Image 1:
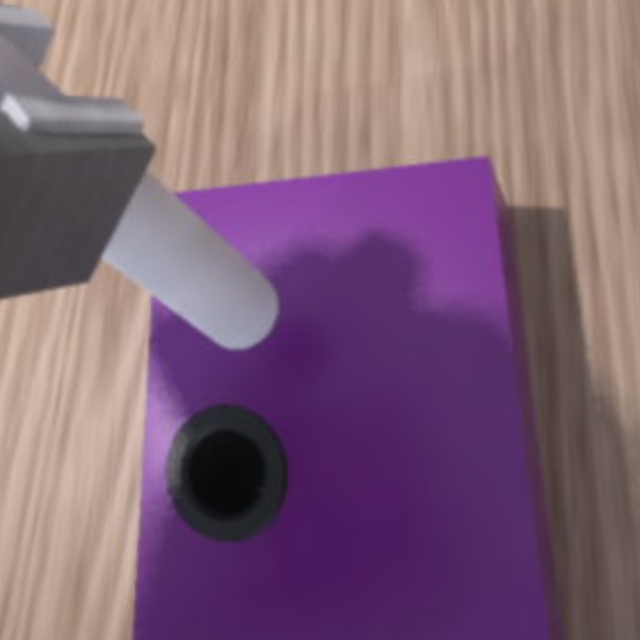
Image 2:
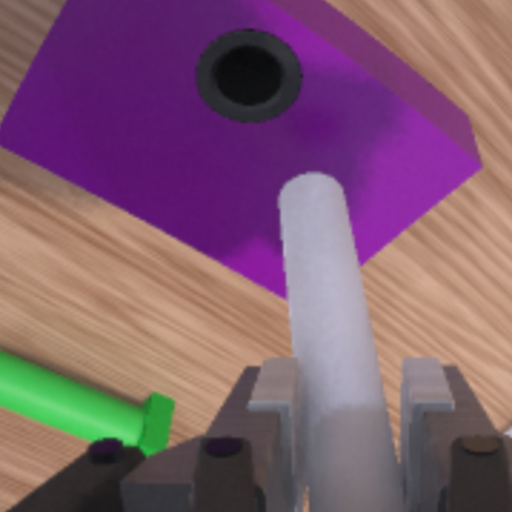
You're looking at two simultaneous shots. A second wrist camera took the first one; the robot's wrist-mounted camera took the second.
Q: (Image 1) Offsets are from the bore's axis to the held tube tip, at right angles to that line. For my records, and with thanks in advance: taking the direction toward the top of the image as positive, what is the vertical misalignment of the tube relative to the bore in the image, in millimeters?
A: +28.4 mm
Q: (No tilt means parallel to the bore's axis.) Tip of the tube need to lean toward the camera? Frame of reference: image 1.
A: No
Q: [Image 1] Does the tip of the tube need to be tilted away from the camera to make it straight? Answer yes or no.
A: yes
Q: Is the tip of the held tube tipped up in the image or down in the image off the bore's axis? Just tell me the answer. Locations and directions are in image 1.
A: down
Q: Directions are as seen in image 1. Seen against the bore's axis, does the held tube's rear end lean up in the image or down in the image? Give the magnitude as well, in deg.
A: 3° up
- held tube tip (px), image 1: [240, 309]
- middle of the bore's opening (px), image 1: [223, 470]
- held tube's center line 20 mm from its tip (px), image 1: [191, 269]
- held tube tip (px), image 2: [311, 199]
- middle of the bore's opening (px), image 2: [248, 79]
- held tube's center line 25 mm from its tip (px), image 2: [322, 268]
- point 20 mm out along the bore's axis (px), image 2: [237, 119]
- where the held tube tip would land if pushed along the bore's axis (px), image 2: [313, 163]
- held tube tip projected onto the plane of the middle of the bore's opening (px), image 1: [268, 330]
